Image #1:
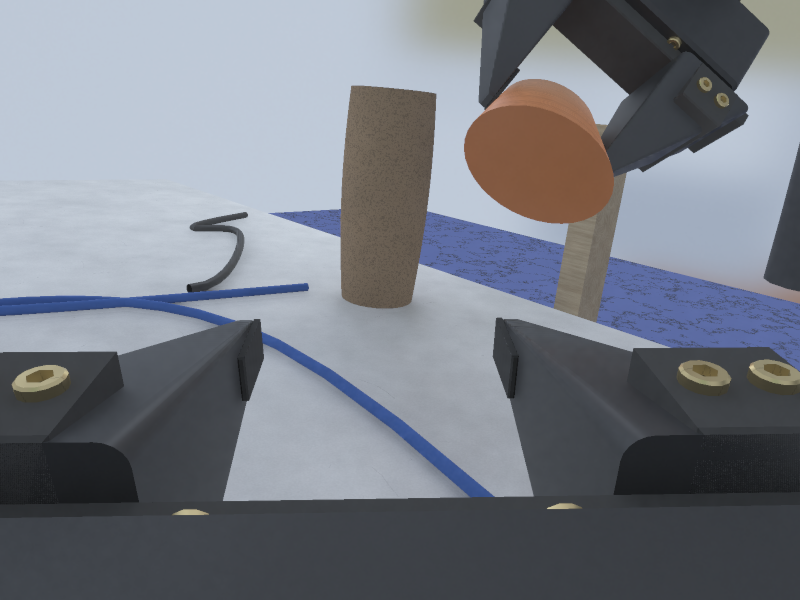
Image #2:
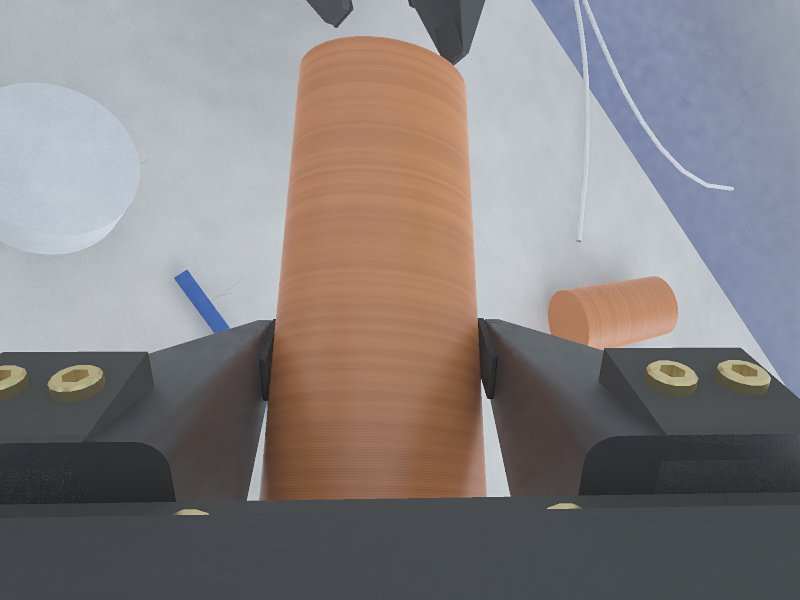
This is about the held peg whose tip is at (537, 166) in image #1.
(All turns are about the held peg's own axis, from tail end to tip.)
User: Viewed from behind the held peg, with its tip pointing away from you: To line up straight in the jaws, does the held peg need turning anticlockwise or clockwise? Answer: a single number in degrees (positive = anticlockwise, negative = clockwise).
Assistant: 14

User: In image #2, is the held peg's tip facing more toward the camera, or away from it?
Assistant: Away

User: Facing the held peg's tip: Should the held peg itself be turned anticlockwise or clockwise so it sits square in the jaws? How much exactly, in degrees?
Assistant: Clockwise, 14 degrees
